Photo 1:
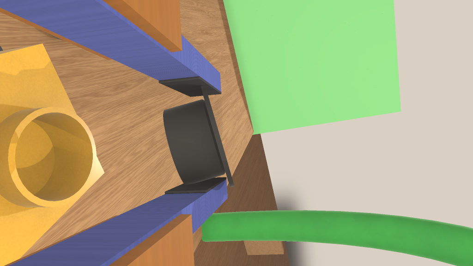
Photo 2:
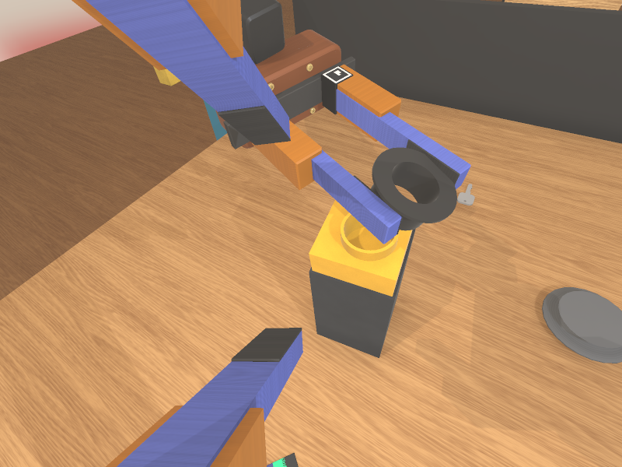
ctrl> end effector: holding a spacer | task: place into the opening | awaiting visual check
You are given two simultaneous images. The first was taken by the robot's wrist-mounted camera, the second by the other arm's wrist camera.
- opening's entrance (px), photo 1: (59, 156)
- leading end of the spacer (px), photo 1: (176, 147)
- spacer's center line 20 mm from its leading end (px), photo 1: (216, 136)
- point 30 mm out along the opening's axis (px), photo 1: (117, 152)
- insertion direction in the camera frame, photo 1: [-0.97, 0.06, 0.24]
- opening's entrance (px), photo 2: (369, 228)
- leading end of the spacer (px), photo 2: (397, 203)
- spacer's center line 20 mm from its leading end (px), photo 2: (414, 183)
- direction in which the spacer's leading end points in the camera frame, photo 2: [-0.25, 0.48, 0.84]
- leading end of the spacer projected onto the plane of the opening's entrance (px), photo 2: (390, 245)
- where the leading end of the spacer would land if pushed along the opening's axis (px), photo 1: (94, 152)

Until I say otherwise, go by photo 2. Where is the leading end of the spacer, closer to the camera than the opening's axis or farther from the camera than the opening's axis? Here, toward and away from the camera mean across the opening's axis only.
closer

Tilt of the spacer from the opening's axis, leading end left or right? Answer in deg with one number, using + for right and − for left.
-21

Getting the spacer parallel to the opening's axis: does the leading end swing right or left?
right
